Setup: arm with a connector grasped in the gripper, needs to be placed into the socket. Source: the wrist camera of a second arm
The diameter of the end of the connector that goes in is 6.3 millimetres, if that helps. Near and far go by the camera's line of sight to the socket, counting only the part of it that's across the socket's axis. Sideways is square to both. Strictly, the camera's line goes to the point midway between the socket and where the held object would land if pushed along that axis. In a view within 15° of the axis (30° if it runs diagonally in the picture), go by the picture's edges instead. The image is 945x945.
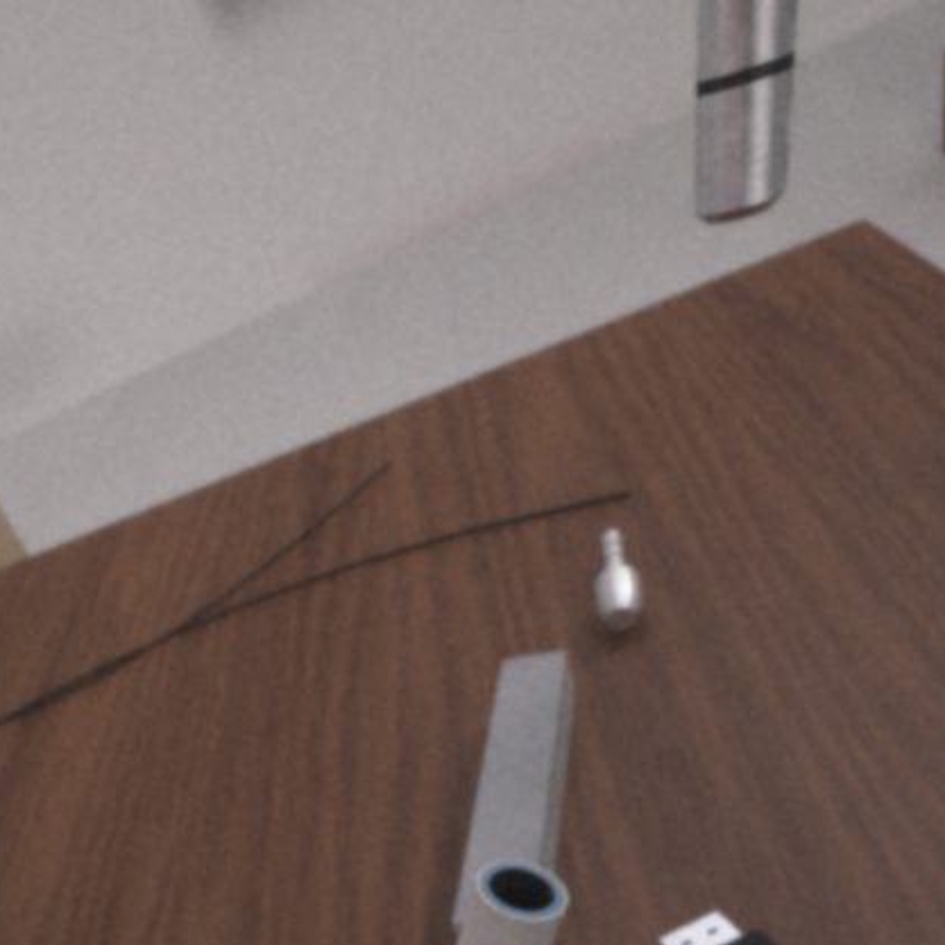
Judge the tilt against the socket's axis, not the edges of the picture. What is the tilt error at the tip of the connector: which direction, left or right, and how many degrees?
Right, 17°
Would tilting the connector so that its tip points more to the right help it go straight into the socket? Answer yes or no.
no
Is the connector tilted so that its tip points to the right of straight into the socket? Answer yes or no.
yes
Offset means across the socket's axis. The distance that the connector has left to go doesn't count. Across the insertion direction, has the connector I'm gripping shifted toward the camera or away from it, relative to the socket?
It has shifted away from the camera.
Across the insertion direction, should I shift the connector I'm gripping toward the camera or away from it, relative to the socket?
I should shift it toward the camera.
